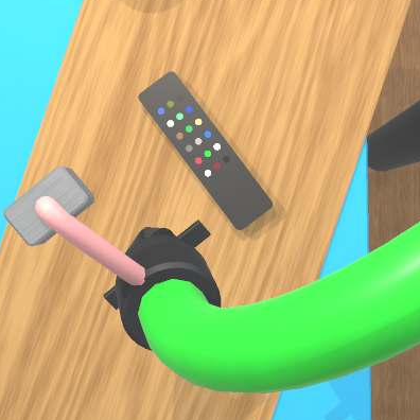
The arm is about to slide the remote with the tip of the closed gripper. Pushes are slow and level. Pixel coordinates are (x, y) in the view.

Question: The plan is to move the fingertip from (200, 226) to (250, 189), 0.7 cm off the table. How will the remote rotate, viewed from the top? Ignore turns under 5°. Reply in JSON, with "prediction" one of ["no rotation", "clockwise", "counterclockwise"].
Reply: {"prediction": "counterclockwise"}
